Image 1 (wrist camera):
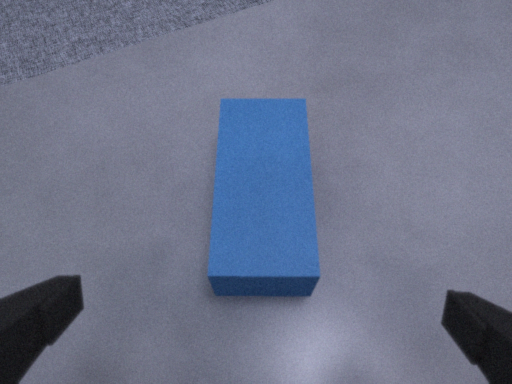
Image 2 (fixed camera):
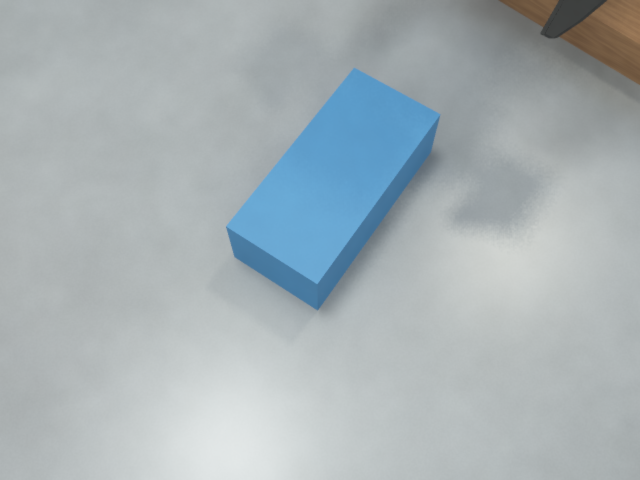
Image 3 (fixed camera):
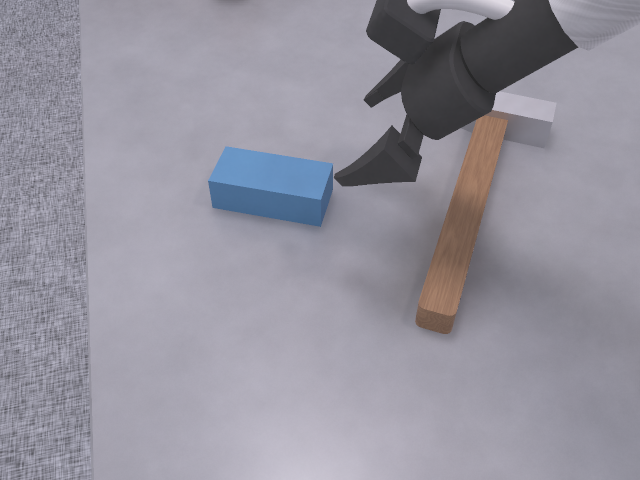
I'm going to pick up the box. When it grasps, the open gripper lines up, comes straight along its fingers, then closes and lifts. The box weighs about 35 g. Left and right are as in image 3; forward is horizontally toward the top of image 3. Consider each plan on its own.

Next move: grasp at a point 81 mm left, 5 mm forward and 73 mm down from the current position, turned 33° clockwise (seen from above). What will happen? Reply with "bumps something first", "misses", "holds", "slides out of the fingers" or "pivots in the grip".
bumps something first

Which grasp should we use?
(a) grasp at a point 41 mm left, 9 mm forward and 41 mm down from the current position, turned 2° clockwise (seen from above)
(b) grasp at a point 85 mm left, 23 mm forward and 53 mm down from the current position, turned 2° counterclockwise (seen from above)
(b)

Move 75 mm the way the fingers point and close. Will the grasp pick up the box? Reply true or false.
true

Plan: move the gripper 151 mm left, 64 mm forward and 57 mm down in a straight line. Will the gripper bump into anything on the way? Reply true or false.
false

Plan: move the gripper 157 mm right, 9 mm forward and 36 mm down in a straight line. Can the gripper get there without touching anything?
Yes.

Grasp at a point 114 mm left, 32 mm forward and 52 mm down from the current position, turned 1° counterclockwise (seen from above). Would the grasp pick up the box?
Yes.

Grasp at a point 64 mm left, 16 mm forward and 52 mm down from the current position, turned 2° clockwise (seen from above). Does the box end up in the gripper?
Yes

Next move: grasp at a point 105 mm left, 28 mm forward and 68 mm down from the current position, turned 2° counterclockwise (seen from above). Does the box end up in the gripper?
Yes.

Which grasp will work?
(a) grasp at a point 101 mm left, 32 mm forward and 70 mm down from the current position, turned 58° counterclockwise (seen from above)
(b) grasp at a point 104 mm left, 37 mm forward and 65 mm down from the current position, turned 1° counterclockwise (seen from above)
(b)

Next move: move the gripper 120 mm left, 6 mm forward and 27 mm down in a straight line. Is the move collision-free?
Yes.
